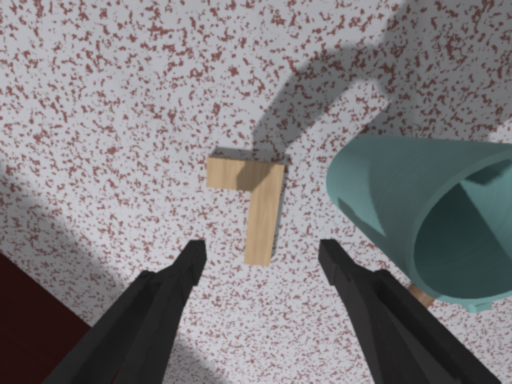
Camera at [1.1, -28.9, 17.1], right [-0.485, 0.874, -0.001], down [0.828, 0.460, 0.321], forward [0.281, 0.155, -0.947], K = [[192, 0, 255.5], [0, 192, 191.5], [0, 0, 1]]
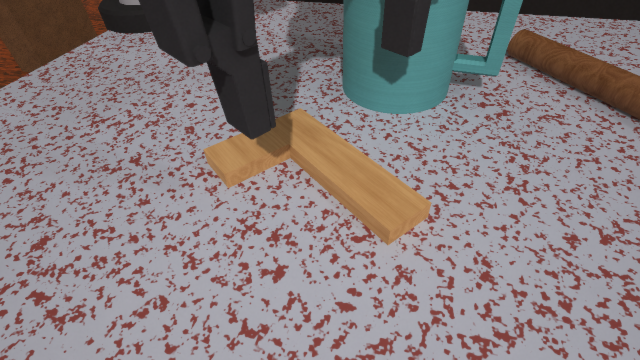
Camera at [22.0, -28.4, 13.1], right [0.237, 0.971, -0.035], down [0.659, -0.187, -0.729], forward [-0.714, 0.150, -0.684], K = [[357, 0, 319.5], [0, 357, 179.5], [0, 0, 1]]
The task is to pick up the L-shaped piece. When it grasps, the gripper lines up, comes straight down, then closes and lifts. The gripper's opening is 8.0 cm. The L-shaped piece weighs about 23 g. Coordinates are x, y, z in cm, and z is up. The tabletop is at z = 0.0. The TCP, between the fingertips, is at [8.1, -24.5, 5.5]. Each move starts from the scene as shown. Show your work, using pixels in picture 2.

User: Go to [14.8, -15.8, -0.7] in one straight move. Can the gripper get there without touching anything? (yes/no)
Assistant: Path of the gripper's tip: [336, 81] to [559, 243]
Height above the table: 5.5 cm to -0.7 cm
After 11.3 cm, a finger hits the table at [473, 271].
Answer: no

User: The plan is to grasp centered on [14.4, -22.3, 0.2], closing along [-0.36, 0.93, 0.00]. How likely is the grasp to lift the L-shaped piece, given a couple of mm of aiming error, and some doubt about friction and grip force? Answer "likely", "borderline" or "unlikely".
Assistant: Open fingertips: [352, 308] and [487, 214]
Their height above the table: 0.2 cm
Way in: clear.
Between the pads: nothing. They close 0.7 cm to the side of it.
Answer: unlikely

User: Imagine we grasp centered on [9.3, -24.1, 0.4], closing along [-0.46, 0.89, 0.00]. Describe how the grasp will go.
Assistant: Open fingertips: [288, 221] and [401, 147]
Their height above the table: 0.4 cm
Way in: clear.
The fingers overlap it by 0.6 cm from their tips.
Width at the pads: 2.7 cm
Once gripped, the pads press on it head-on.
Weight: about 23 g
Center of mass: [311, 161], 2.6 cm horizontally from the middle of where it's gripped
The pads can hold that.
Answer: It's held firmly, and lifts cleanly.

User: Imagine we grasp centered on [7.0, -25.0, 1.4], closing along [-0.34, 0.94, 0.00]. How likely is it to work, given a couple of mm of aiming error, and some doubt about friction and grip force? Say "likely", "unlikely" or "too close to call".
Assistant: Open fingertips: [254, 172] and [379, 118]
Their height above the table: 1.4 cm
Way in: clear.
Between the pads: nothing. They close 0.4 cm short of it.
Answer: unlikely

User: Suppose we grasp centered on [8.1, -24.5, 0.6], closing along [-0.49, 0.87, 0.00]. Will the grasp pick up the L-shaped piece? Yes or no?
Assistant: Open fingertips: [277, 204] and [384, 134]
Their height above the table: 0.6 cm
Way in: clear.
The fingers overlap it by 0.4 cm from their tips.
Width at the pads: 2.7 cm
Once gripped, the pads press on it head-on.
Weight: about 23 g
Center of mass: [311, 161], 1.6 cm horizontally from the middle of where it's gripped
The pads can hold that.
Answer: Yes

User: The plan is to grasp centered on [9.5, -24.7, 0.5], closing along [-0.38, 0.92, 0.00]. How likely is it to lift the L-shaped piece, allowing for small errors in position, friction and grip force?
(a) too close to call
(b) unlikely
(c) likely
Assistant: Open fingertips: [273, 222] and [398, 153]
Their height above the table: 0.5 cm
Way in: clear.
The fingers overlap it by 0.5 cm from their tips.
Width at the pads: 2.7 cm
Once gripped, the pads press on it head-on.
Weight: about 23 g
Center of mass: [311, 161], 2.6 cm horizontally from the middle of where it's gripped
The pads can hold that.
Answer: c

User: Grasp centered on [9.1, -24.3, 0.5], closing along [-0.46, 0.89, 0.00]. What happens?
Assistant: Open fingertips: [283, 219] and [396, 146]
Their height above the table: 0.5 cm
Way in: clear.
The fingers overlap it by 0.6 cm from their tips.
Width at the pads: 2.7 cm
Once gripped, the pads press on it about 5° from head-on.
Weight: about 23 g
Center of mass: [311, 161], 2.4 cm horizontally from the middle of where it's gripped
The pads can hold that.
Answer: It's held firmly, and lifts cleanly.
